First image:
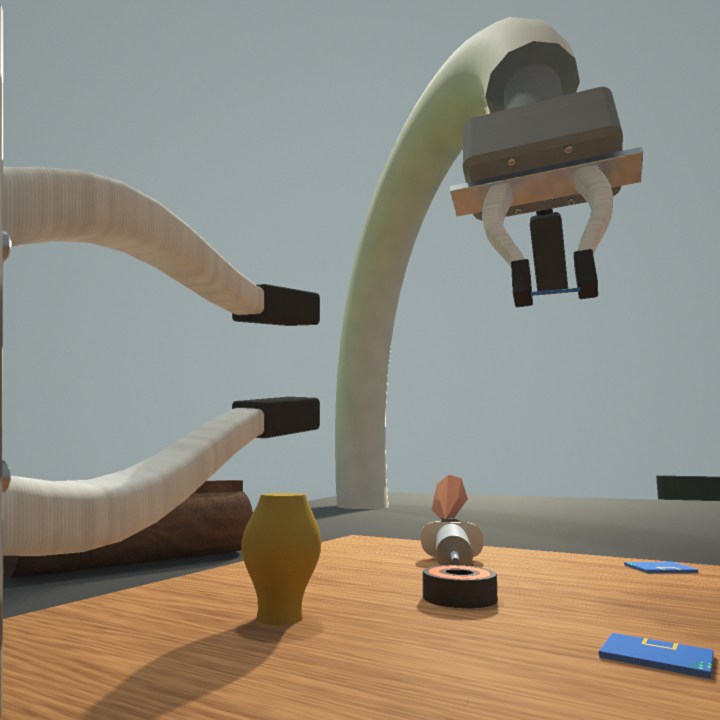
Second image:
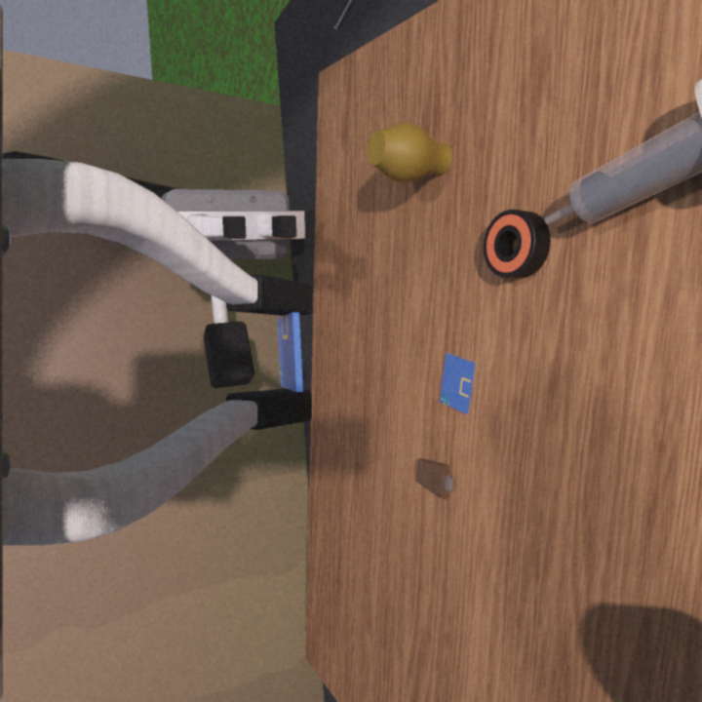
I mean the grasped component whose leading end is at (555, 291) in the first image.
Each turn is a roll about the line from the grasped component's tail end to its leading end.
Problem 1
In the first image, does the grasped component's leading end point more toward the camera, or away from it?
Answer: toward
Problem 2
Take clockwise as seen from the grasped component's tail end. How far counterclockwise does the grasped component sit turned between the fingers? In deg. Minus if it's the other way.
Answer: +3
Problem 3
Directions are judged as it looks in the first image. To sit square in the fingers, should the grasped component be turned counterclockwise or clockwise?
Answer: counterclockwise
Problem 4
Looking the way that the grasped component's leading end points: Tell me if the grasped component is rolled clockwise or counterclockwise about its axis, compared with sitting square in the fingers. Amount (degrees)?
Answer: counterclockwise, 3°
